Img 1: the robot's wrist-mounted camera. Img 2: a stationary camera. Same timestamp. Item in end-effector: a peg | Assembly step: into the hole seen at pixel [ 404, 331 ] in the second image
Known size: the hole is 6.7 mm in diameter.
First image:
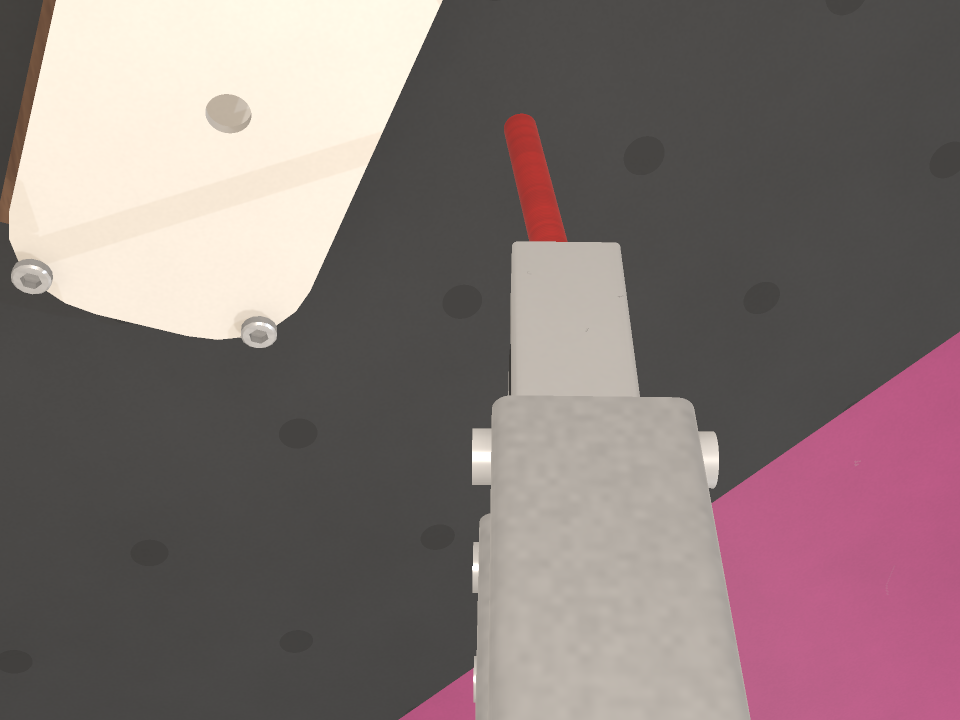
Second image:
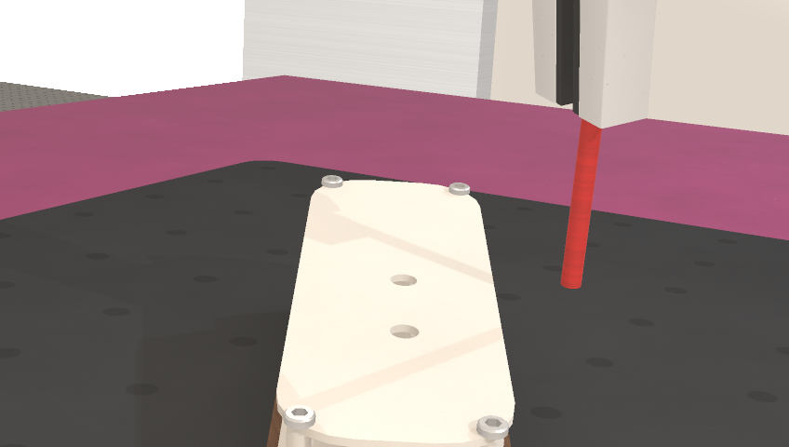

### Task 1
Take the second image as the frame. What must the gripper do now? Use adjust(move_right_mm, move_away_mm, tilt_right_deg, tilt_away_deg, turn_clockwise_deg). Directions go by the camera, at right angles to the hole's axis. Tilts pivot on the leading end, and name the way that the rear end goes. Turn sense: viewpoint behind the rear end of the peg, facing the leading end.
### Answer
adjust(-37.3, -21.3, 0, 0, 0)
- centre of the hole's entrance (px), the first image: [228, 113]
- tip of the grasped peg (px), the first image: [520, 127]
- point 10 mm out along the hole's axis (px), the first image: [225, 151]
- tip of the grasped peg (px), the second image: [570, 284]
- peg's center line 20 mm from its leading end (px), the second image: [581, 206]
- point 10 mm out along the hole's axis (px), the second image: [407, 291]
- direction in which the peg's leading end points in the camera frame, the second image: [-0.06, 0.92, 0.38]
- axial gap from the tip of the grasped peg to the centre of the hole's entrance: 6 mm
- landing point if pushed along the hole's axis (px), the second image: [567, 308]
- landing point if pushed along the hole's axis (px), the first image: [514, 104]
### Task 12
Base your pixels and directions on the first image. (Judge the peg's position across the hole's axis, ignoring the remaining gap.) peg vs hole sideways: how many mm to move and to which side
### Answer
43 mm, left
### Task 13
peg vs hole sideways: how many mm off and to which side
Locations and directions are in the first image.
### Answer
43 mm, right
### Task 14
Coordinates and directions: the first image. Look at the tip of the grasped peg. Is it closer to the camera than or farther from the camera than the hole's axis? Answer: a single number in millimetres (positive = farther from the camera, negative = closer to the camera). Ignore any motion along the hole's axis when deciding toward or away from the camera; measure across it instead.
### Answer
2
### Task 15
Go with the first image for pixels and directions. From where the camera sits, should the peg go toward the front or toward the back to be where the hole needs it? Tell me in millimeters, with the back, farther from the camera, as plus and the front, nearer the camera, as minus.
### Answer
-2 mm
